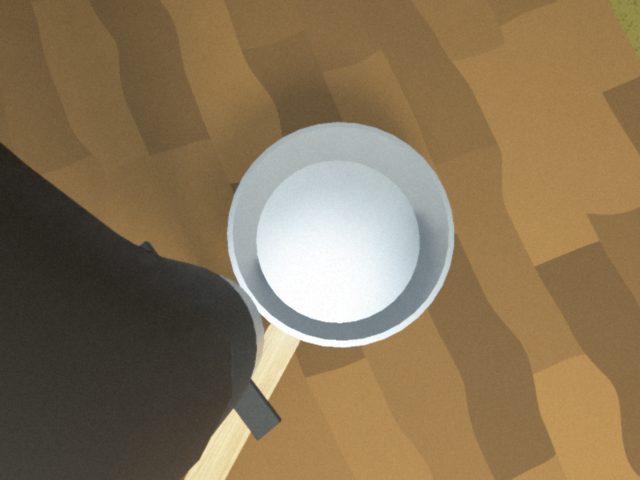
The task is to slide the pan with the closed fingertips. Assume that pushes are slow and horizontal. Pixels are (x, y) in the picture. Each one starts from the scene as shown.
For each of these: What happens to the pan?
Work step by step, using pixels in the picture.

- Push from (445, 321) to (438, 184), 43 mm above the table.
Center of mass: (331, 249)
Looking along the push, its line passes 72 mm right of the center of mass.
Pushing on the right turns it counterclockwise.
Answer: It slides, and turns counterclockwise by about 25° (seen from above).

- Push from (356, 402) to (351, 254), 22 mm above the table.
Center of mass: (331, 249)
Looking along the push, its line passes 14 mm right of the center of mass.
Pushing on the right turns it counterclockwise.
Answer: It slides, and turns counterclockwise by about 15° (seen from above).

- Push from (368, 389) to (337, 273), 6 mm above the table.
Center of mass: (331, 249)
The line of the push goes through the center of mass.
That leaves almost no lever to turn it.
Answer: It slides along with almost no turn.

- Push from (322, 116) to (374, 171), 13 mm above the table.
Center of mass: (331, 249)
Looking along the push, its line passes 63 mm left of the center of mass.
Pushing on the left turns it clockwise.
Answer: It slides, and turns clockwise by about 25° (seen from above).

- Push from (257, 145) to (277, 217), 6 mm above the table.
Center of mass: (331, 249)
Looking along the push, its line passes 32 mm right of the center of mass.
Pushing on the right turns it counterclockwise.
Answer: It slides, and turns counterclockwise by about 10° (seen from above).
